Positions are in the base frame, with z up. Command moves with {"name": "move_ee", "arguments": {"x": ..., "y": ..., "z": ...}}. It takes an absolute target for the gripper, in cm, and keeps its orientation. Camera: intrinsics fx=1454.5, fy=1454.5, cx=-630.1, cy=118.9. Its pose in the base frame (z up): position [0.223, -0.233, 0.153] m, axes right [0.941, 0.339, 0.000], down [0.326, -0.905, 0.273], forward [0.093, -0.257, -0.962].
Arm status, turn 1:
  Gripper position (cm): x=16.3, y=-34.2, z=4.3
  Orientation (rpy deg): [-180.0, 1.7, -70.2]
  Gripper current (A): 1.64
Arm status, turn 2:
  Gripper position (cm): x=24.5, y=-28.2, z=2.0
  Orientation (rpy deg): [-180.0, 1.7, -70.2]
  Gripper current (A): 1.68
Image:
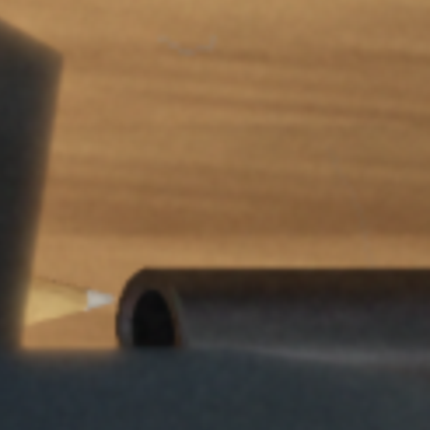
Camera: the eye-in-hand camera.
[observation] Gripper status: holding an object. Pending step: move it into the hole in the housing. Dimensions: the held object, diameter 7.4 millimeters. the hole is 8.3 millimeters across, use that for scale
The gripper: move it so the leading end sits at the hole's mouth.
{"name": "move_ee", "arguments": {"x": 24.8, "y": -28.3, "z": 2.3}}
